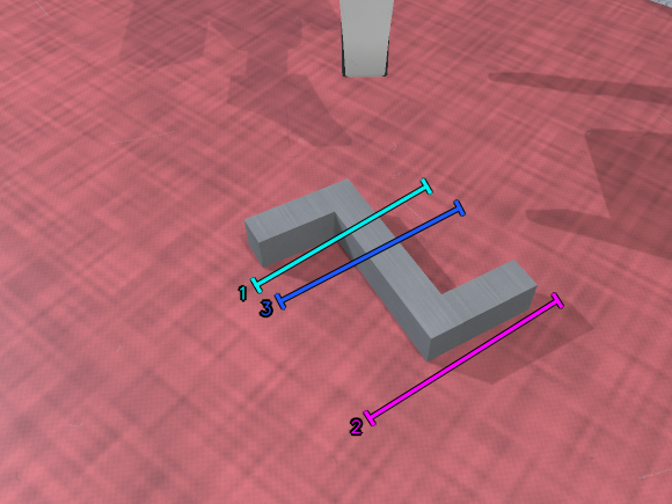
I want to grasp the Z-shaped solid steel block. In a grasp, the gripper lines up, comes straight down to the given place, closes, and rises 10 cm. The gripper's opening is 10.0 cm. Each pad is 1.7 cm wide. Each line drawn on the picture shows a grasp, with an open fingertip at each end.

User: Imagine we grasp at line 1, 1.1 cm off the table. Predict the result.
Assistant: It's held firmly, and lifts cleanly.
